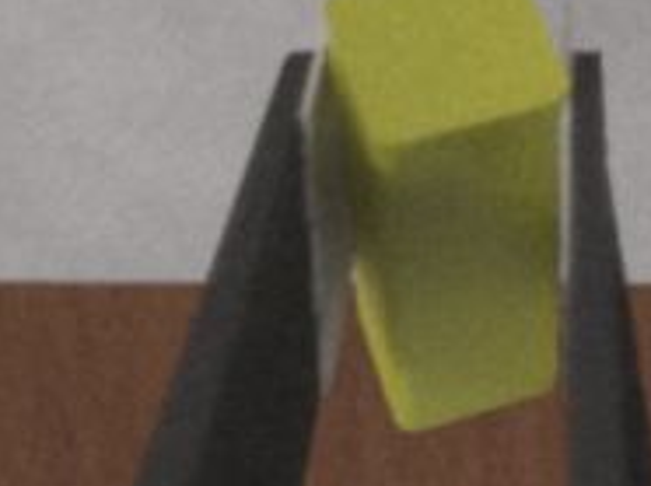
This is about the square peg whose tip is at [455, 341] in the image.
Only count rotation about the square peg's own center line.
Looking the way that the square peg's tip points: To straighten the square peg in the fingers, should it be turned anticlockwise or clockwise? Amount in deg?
Clockwise, 20°
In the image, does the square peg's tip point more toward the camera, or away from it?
Away
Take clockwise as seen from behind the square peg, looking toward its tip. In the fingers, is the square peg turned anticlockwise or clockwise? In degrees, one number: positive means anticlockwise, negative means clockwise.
20
